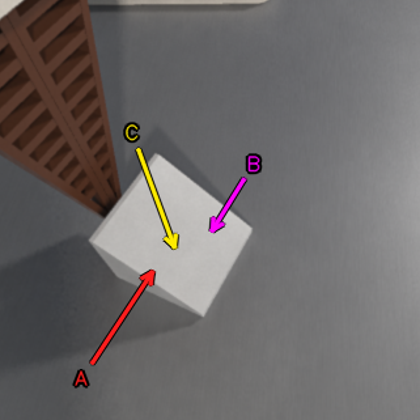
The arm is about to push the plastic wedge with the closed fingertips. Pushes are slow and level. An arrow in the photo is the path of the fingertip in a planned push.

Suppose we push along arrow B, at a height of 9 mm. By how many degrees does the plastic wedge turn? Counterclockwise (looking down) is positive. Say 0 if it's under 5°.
-18
